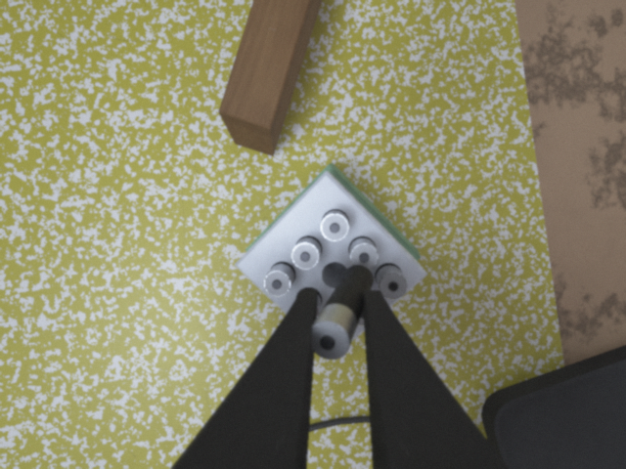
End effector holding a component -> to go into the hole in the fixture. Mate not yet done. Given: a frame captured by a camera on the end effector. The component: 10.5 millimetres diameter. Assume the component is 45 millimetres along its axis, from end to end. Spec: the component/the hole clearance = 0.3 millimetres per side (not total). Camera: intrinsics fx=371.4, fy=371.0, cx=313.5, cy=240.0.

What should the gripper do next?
Swing the component's back end 12° to the right and 5° toward the top of the picture, pivoting on its leading end. Move the component 9 mm to the left and 5 mm toward the bottom of the picture. Then guide it straight in.
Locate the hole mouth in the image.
(335, 275)
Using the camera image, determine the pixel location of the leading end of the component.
(358, 278)
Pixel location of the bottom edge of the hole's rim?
(334, 288)
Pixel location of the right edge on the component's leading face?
(373, 279)
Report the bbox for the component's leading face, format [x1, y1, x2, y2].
[344, 264, 373, 292]
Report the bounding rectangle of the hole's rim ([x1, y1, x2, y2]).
[321, 262, 348, 288]
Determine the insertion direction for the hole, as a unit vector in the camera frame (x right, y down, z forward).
[0.08, -0.18, 0.98]
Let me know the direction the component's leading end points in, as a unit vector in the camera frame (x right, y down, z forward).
[0.28, -0.25, 0.93]
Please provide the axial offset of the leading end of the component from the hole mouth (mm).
21
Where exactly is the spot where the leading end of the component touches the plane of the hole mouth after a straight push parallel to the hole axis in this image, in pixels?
(356, 264)
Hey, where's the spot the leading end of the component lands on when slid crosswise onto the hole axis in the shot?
(333, 290)
